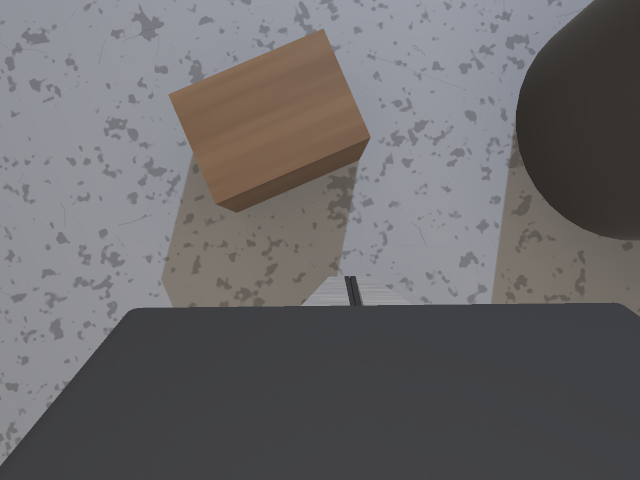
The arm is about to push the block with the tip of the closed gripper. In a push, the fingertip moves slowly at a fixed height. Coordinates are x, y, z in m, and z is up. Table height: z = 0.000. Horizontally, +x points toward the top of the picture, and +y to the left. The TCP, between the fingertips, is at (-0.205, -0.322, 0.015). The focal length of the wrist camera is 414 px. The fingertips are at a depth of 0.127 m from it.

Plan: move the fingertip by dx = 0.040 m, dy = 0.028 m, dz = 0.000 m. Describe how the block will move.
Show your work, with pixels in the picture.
The push goes from (349, 299) to (256, 168).
In the picture, it goes mostly up.
The center of mass is at (275, 131).
The push's line passes left of the center of mass.
Pushing up, left of the center of mass, turns it clockwise.
Answer: It slides, and turns clockwise by about 25° (seen from above).
